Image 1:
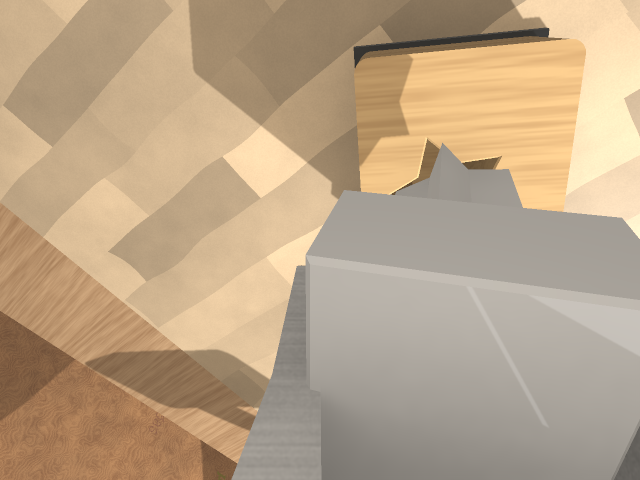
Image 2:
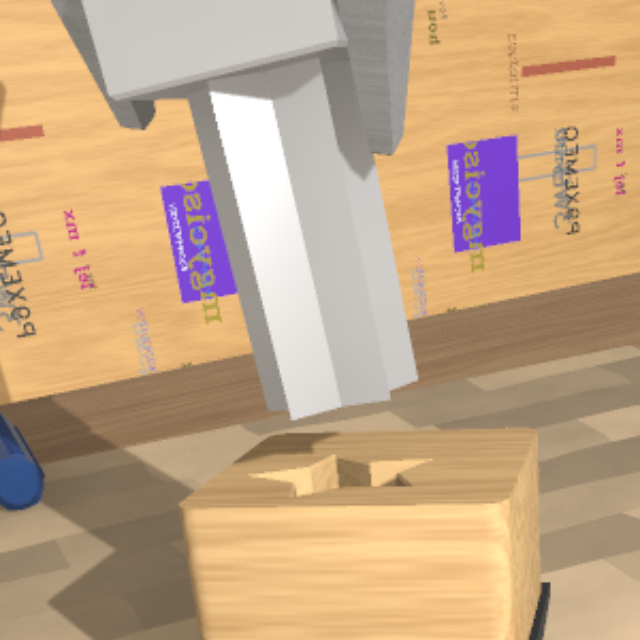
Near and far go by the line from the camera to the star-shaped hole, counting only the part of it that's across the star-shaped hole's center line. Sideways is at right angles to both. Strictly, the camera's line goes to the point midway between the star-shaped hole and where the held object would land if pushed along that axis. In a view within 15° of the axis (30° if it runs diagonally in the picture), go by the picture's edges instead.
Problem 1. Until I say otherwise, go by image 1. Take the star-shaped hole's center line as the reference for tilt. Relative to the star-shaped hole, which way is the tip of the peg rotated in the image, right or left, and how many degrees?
Right, 8 degrees

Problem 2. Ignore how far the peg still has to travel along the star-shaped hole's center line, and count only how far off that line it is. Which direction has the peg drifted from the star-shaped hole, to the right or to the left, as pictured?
It has drifted to the right.

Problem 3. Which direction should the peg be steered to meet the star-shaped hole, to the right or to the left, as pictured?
It should be steered to the left.

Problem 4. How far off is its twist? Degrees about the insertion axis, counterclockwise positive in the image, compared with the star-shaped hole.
-6

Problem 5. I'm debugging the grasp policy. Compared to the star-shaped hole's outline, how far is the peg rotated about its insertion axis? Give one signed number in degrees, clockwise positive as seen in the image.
6°

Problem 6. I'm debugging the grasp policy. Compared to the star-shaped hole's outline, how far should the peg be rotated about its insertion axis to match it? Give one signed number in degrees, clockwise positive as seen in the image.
-6°

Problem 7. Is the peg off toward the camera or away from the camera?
toward the camera

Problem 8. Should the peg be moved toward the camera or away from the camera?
away from the camera

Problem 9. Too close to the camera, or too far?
Too close.
